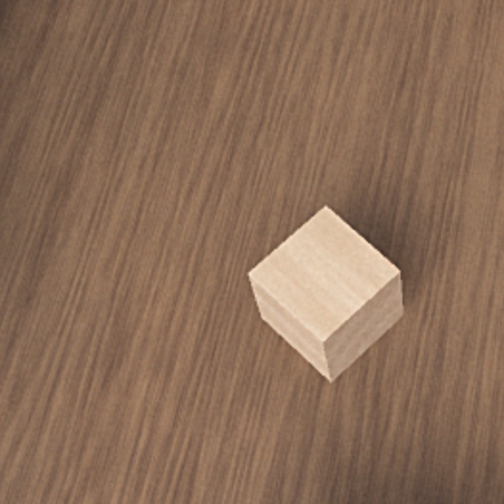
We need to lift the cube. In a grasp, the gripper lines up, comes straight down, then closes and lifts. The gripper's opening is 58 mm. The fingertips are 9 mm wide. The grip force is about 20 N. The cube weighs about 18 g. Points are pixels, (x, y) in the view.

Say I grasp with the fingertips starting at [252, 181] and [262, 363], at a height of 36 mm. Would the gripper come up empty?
Yes.
